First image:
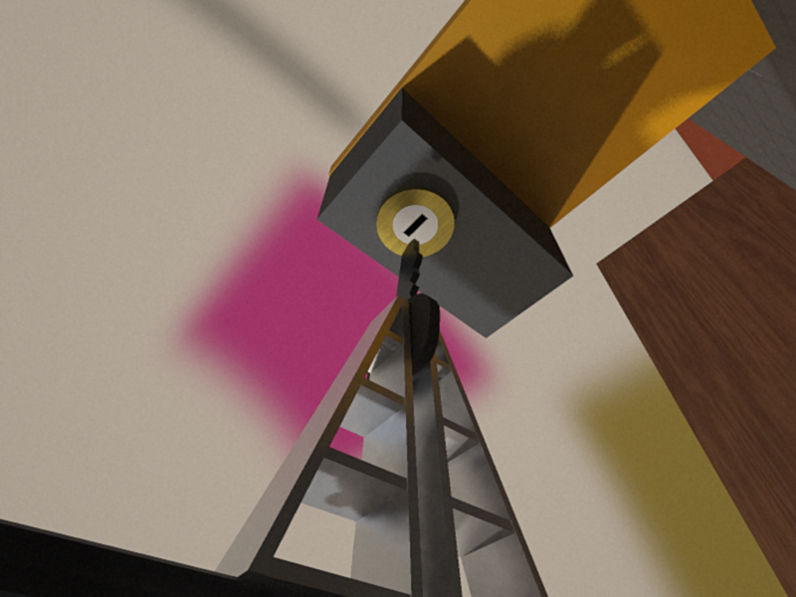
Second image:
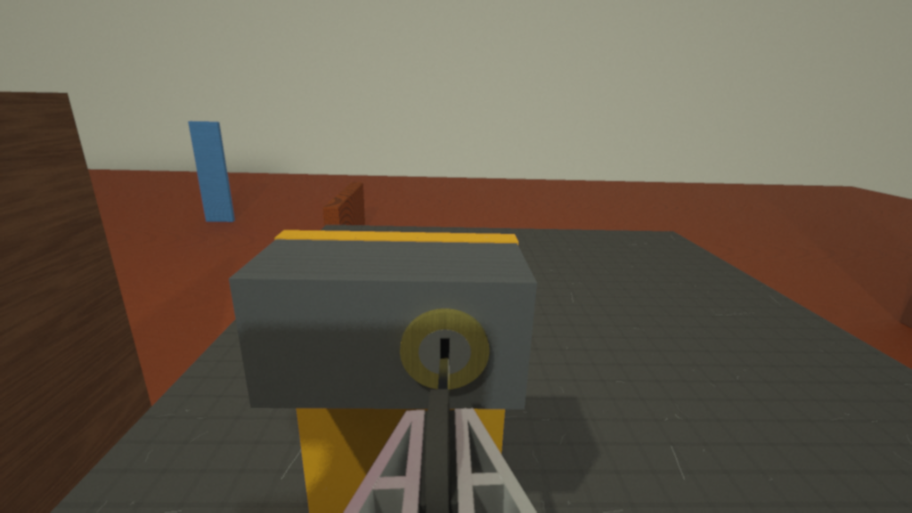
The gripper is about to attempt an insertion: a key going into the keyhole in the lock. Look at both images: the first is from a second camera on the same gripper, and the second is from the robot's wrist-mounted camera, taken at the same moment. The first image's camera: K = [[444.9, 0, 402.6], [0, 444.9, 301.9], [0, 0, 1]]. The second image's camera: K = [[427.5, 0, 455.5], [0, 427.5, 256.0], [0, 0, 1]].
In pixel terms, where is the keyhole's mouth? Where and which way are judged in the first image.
[415, 225]
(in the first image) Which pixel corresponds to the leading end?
[414, 242]
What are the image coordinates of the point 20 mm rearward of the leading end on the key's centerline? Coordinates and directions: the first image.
[408, 288]
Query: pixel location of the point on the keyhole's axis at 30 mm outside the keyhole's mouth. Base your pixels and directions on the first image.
[417, 280]
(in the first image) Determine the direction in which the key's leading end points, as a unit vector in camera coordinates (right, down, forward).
[0.09, -0.74, 0.67]
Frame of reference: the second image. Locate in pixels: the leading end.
[445, 369]
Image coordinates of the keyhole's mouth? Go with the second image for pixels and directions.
[444, 352]
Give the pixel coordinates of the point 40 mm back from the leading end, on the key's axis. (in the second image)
[440, 473]
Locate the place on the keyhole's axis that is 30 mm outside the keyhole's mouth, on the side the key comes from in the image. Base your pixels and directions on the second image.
[444, 428]
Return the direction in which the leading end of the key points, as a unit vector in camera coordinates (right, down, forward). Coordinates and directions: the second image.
[-0.01, -0.18, 0.98]
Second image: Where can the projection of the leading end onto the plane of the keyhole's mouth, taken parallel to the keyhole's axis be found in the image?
[444, 350]
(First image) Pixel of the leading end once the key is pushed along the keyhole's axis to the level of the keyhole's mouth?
[413, 227]
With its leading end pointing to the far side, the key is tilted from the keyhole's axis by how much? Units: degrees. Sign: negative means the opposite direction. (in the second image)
10
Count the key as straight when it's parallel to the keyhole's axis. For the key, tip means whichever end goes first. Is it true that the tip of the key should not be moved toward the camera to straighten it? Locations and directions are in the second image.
No
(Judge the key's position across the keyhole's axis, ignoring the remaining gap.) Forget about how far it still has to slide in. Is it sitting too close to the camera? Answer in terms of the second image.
Yes
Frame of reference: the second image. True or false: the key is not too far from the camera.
True
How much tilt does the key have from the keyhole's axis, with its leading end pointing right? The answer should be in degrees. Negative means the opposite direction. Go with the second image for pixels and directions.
1
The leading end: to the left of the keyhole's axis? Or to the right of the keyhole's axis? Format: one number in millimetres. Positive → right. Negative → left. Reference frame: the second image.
0.1
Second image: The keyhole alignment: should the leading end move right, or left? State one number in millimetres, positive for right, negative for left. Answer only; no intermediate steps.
-0.1
